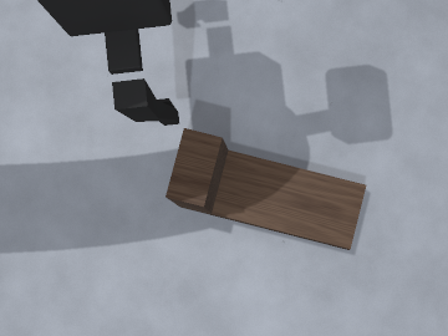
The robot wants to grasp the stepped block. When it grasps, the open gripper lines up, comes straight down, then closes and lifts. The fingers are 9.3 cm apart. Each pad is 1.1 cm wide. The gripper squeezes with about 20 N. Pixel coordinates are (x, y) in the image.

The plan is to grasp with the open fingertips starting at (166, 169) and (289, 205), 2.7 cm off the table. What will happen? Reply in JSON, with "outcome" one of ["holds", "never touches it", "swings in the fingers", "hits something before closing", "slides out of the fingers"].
{"outcome": "holds"}
